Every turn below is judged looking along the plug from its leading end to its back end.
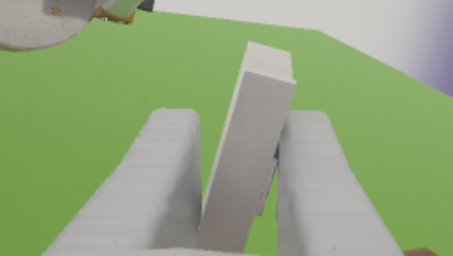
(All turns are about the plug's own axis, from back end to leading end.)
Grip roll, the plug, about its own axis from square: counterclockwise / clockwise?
Counterclockwise
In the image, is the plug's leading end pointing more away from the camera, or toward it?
Away
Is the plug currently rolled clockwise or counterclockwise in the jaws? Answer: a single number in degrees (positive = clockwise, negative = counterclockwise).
-15
